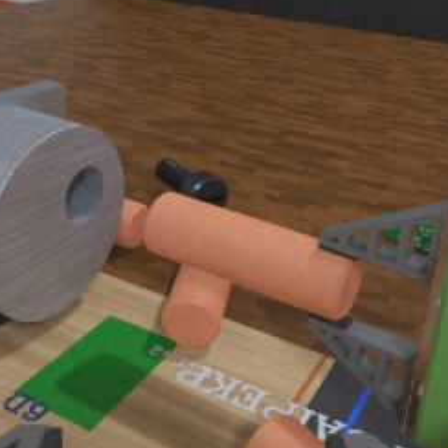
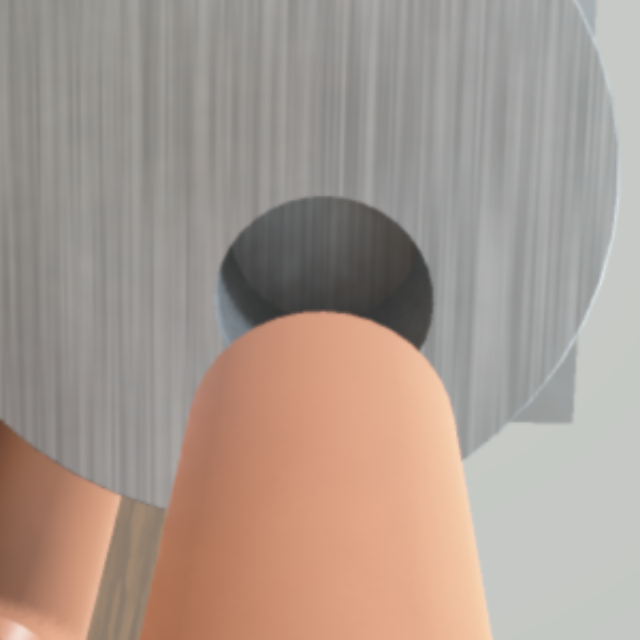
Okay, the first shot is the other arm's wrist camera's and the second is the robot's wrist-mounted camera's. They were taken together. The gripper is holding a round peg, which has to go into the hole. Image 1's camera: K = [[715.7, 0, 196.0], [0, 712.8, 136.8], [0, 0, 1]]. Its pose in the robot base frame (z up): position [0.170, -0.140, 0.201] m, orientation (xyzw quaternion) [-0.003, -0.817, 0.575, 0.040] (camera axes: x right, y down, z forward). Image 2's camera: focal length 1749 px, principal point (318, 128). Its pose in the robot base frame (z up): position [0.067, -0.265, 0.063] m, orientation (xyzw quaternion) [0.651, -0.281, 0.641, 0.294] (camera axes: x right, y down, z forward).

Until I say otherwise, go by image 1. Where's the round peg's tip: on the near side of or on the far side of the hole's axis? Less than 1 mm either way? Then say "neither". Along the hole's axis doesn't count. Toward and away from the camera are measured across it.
neither
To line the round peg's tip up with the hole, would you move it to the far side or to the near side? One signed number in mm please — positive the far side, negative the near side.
-0.1
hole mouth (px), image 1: (85, 195)
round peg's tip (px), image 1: (159, 220)
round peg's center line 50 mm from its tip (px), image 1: (262, 256)
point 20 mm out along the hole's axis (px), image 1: (119, 207)
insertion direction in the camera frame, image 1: [-0.84, -0.23, 0.49]
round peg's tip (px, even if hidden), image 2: (321, 432)
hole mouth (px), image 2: (324, 301)
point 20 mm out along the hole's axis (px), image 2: (322, 357)
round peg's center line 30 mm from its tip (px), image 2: (318, 568)
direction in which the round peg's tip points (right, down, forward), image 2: [0.01, -0.22, 0.98]
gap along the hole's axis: 41.4 mm
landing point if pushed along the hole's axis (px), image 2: (323, 302)
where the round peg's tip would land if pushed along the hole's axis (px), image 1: (85, 195)
